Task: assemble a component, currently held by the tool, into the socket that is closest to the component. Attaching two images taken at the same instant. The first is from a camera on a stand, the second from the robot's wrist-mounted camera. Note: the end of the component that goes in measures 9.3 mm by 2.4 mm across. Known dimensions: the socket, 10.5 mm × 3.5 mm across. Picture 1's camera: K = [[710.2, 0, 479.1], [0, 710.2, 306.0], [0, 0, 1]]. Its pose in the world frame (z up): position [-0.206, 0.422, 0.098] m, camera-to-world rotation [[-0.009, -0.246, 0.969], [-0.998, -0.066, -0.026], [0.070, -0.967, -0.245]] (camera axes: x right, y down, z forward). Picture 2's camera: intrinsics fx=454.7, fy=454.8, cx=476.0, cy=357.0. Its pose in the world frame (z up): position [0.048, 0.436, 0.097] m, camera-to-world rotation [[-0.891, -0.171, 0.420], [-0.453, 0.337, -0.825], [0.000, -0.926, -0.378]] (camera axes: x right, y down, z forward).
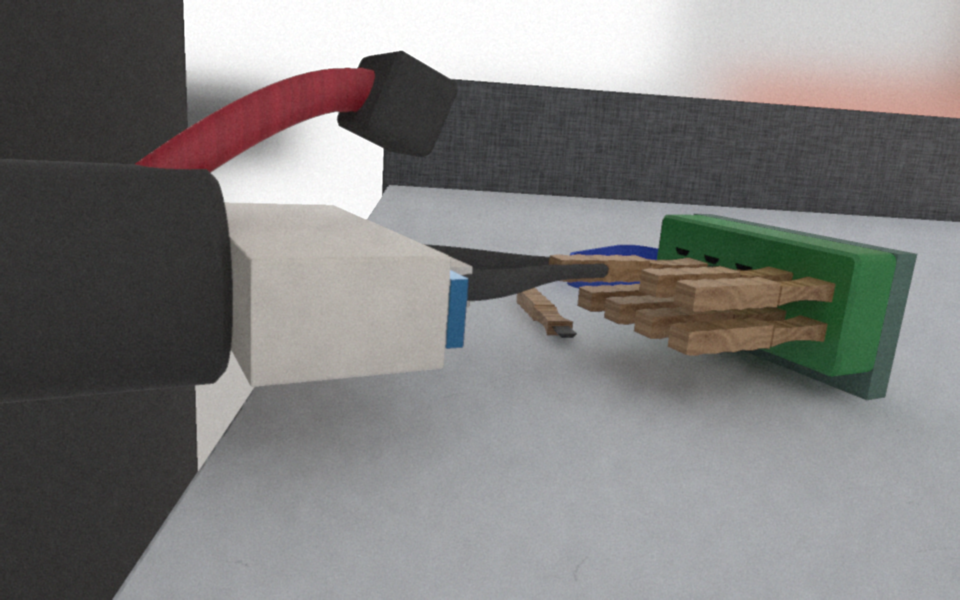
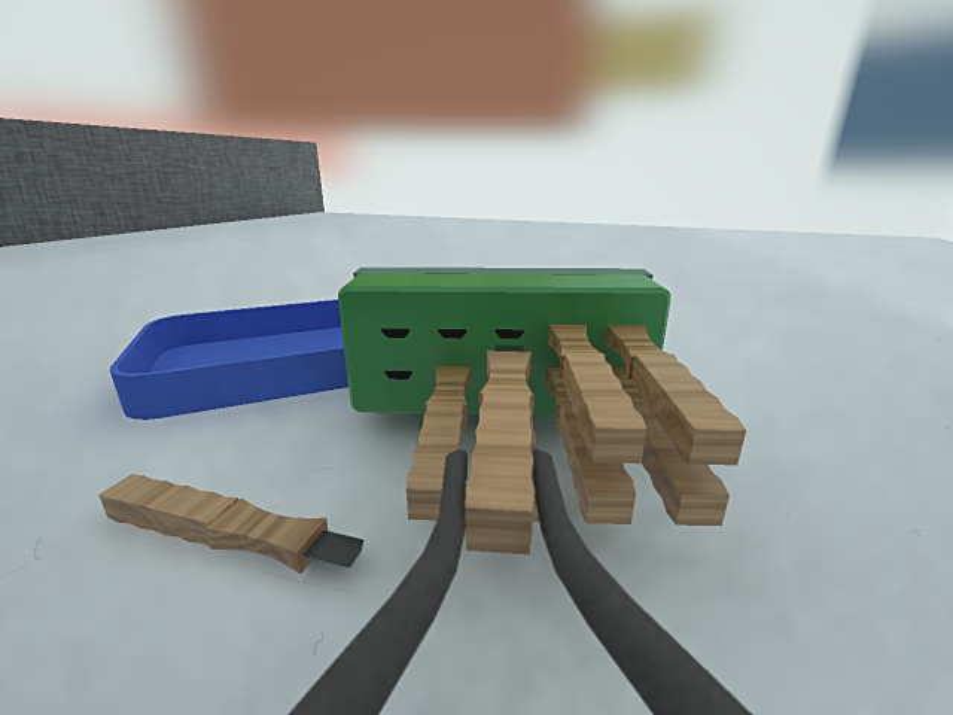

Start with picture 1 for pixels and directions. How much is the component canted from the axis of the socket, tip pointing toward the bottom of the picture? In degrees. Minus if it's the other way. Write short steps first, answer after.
Tip at (719, 269)
50 mm back along its center line: (623, 268)
If it were straight, that would be at (627, 271)
The difference has a component of 3.5 px toward the top of the picture
At about 2.43 px/mm, that's 3.5 / 2.43 = 1.4 mm
Its back end leans asin(1.4 / 50) = 2° that way, so its tip points toward the bottom of the picture
Answer: 2

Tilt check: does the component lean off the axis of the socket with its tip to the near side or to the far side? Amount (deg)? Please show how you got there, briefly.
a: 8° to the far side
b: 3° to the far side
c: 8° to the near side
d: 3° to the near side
Tip at (719, 269)
50 mm back along its center line: (623, 268)
If it were straight, that would be at (627, 271)
The difference has a component of 4.2 px to the far side
At about 1.52 px/mm, that's 4.2 / 1.52 = 2.8 mm
Its back end leans asin(2.8 / 50) = 3° that way, so its tip points to the near side
Answer: d

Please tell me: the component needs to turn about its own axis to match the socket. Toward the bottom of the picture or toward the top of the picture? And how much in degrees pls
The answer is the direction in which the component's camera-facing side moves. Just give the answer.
0°
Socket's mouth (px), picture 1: (743, 268)
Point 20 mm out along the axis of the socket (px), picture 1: (709, 269)
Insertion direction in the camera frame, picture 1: [0.90, -0.05, 0.44]
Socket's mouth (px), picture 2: (509, 334)
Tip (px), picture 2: (509, 348)
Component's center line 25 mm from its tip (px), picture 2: (507, 380)
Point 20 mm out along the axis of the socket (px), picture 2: (512, 355)
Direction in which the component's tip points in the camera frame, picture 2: [0.09, -0.36, 0.93]
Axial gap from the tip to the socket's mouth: 13.9 mm
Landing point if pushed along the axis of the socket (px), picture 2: (508, 334)
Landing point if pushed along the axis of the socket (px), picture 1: (742, 268)
